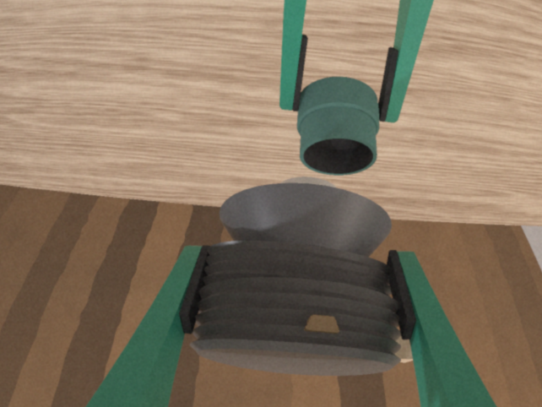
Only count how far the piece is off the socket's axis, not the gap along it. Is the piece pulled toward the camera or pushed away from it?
pulled
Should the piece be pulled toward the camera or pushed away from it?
pushed
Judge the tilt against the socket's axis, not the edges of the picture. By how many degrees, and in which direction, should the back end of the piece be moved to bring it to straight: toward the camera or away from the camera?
5°, away from the camera
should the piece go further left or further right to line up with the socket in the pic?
further right
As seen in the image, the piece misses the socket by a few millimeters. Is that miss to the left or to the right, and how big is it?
To the left, 9.3 mm
